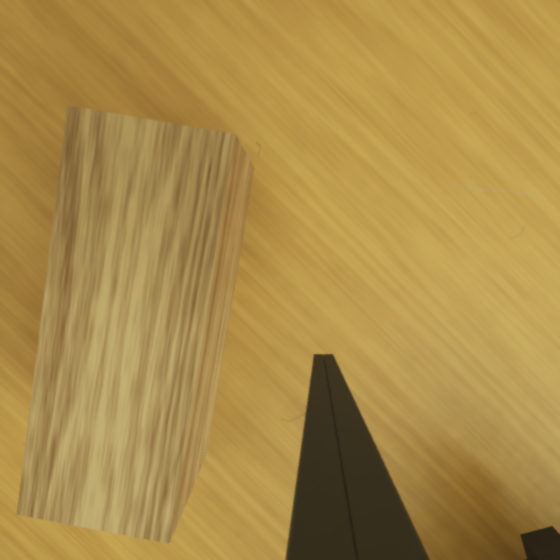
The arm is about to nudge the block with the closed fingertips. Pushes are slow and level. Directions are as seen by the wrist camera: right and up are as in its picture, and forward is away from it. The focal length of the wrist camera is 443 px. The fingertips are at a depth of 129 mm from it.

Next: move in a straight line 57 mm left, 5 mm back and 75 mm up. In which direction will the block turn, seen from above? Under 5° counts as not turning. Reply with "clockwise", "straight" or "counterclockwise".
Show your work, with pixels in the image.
The push goes from (323, 370) to (121, 107).
In the image, it goes mostly up.
The center of mass is at (152, 316). Projected to the push's height, it's at (128, 329).
The push's line passes right of the center of mass.
Pushing up, right of the center of mass, turns it counterclockwise.
Answer: counterclockwise

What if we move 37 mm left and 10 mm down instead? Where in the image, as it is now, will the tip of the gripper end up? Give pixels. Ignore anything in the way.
(194, 404)
